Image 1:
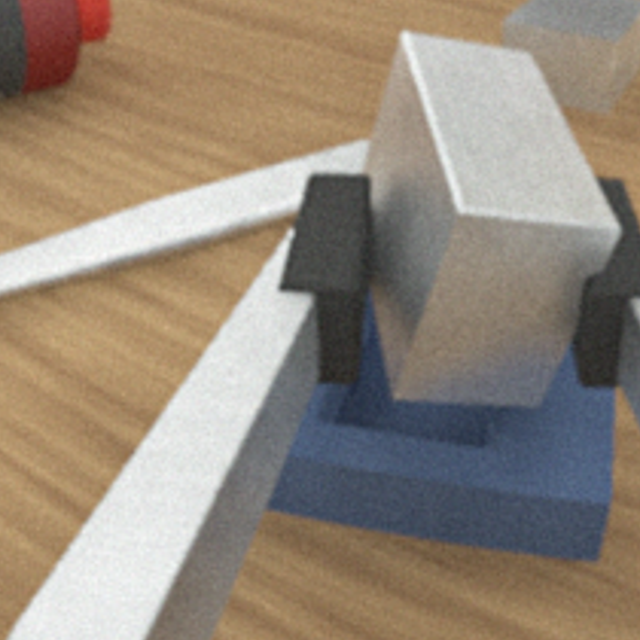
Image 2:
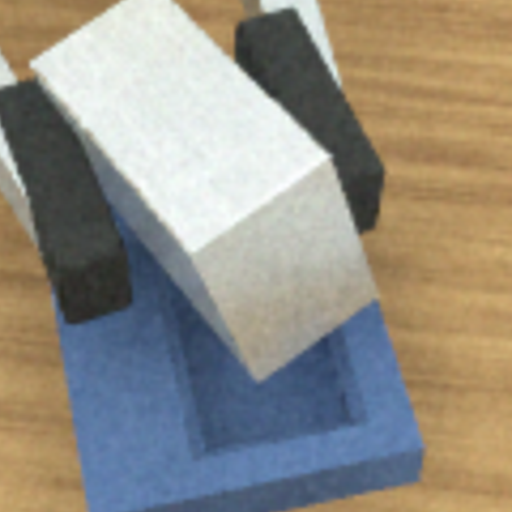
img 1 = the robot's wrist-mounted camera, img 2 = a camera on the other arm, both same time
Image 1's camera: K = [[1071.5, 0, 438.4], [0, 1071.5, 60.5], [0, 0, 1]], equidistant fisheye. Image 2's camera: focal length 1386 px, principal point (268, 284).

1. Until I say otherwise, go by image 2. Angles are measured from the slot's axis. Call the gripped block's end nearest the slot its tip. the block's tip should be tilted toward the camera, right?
no
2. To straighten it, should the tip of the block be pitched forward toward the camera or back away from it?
The tip should be pitched back away from the camera.
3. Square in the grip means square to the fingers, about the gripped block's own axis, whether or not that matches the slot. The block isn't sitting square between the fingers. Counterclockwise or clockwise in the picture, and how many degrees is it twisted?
Counterclockwise, 11°
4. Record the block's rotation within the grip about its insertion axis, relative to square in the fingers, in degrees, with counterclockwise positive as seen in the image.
+11°
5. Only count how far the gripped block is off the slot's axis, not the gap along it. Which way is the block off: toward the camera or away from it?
Away from the camera, 3.1 mm.
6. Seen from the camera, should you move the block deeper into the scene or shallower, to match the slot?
Shallower
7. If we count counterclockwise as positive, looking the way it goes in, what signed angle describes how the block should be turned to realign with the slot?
-21°
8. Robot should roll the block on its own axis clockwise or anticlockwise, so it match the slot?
clockwise
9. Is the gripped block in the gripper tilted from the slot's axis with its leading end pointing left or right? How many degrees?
13° right
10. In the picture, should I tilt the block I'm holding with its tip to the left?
Yes
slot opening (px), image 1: (435, 338)
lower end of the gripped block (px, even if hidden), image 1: (437, 298)
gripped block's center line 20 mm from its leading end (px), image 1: (477, 187)
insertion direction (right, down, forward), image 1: [-0.07, 0.94, 0.34]
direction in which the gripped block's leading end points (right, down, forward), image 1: [-0.27, 0.86, 0.43]
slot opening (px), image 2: (245, 299)
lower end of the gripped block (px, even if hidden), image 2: (236, 246)
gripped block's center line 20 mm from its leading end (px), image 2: (194, 159)
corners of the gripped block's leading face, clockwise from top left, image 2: (112, 200), (216, 129), (374, 297), (259, 381)
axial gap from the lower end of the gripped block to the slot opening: 9.3 mm
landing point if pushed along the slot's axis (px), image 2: (239, 282)
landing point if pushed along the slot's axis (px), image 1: (433, 350)
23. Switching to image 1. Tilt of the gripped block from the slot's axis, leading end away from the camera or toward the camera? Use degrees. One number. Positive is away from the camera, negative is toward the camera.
+6
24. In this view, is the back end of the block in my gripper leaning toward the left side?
No
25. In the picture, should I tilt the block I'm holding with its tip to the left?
No
